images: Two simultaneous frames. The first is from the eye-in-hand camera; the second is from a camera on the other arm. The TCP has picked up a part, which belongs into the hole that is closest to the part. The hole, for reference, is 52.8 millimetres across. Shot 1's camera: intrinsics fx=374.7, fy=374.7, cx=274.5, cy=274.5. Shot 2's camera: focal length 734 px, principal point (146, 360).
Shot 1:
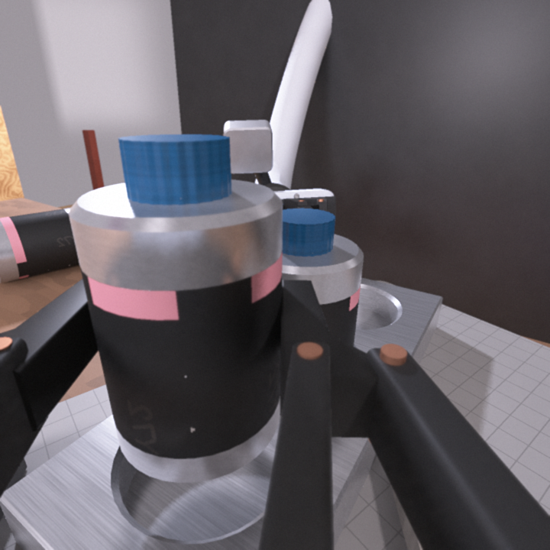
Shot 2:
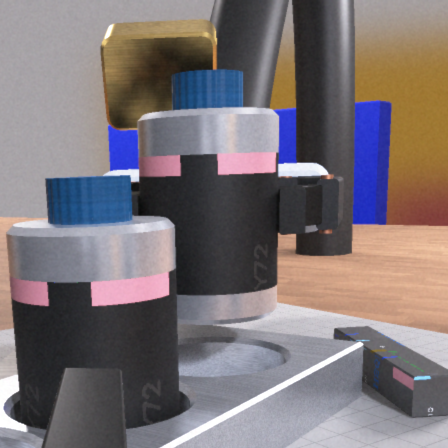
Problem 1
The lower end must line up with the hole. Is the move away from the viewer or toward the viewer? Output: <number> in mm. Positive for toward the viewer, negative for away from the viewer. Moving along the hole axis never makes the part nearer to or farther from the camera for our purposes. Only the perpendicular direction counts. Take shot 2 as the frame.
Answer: 1.2

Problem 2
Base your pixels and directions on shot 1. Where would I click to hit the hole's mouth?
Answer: (206, 450)

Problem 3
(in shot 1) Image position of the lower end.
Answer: (202, 416)

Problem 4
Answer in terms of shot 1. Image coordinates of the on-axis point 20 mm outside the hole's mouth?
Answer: (201, 401)

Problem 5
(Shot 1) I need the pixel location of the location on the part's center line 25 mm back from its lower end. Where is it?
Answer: (195, 347)

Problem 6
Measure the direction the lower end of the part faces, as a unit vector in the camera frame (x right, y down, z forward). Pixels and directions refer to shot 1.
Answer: [-0.01, 0.92, 0.40]

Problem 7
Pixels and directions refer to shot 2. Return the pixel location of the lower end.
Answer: (209, 312)

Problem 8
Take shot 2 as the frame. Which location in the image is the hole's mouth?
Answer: (210, 354)

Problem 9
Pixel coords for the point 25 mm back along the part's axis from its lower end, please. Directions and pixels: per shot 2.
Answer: (209, 240)

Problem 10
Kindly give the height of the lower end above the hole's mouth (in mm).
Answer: 15.1

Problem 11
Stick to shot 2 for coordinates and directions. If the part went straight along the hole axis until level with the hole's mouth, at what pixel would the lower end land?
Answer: (210, 353)

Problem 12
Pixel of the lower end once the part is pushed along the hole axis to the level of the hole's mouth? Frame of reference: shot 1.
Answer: (205, 453)
